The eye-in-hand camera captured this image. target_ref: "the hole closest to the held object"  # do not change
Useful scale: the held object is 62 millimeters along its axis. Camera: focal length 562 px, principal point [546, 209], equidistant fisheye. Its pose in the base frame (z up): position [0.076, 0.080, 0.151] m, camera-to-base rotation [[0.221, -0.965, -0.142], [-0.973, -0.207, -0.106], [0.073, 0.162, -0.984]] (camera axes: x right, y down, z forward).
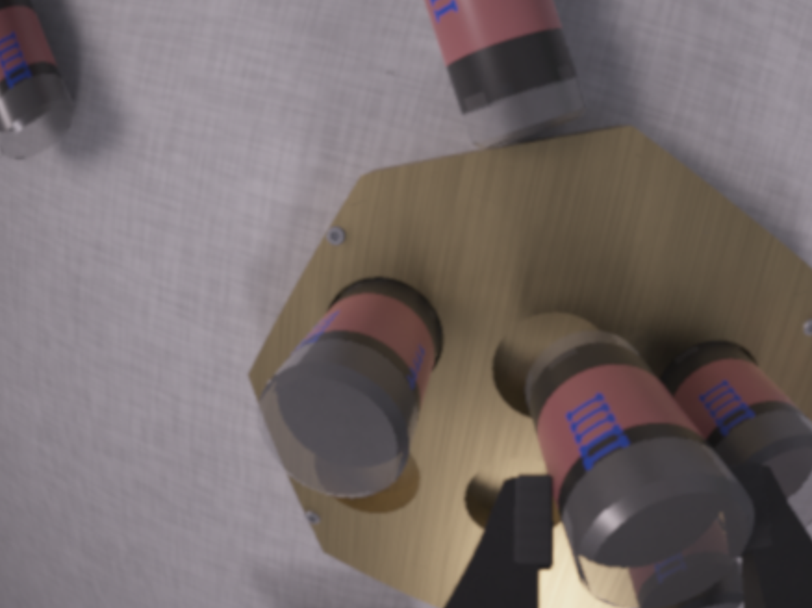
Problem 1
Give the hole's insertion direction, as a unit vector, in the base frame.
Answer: [0.00, 0.00, -1.00]

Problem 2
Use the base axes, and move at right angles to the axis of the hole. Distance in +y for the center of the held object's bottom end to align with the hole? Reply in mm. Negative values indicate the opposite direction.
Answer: 6.3

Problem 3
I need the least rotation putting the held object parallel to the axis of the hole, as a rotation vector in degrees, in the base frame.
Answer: [-5, -1, 0]

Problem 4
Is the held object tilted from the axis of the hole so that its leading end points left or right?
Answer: Left

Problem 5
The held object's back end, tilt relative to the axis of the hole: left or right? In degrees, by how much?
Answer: 5° right

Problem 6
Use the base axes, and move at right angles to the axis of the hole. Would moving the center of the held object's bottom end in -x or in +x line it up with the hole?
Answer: -x

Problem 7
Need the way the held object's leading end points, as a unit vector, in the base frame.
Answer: [-0.02, 0.09, -1.00]

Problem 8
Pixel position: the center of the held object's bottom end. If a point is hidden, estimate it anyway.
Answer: [584, 382]

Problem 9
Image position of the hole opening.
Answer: [553, 369]

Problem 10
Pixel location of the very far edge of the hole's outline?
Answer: [566, 419]

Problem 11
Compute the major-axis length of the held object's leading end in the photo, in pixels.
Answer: 103

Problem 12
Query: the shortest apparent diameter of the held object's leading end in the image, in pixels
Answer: 88

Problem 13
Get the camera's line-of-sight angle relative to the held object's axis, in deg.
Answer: 30

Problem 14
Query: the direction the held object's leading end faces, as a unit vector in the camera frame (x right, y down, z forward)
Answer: [-0.16, -0.16, 0.97]

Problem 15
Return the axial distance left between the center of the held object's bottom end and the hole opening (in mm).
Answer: 11.4

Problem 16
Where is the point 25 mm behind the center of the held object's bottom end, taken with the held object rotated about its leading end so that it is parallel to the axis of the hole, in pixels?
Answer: [600, 436]

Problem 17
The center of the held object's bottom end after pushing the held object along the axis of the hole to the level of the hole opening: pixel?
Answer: [578, 363]
